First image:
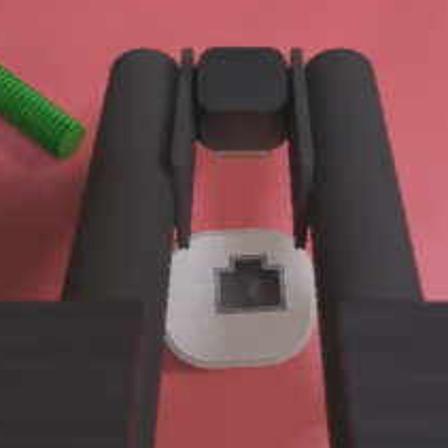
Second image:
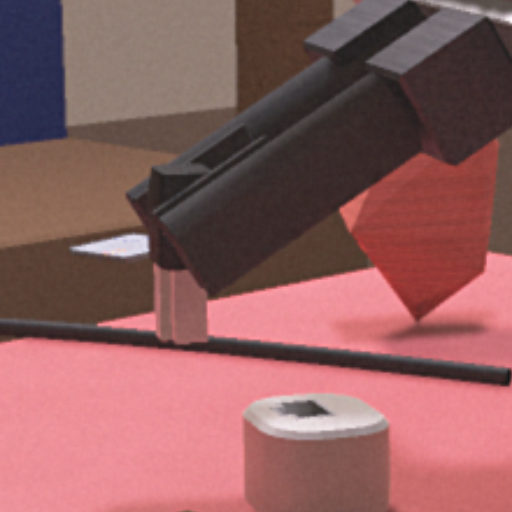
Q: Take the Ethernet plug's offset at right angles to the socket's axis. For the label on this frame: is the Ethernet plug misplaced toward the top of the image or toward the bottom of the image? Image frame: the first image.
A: Top
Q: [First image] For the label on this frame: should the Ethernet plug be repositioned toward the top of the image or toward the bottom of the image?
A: Bottom
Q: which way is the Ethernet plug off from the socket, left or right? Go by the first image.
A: left
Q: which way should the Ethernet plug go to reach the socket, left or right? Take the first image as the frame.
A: right
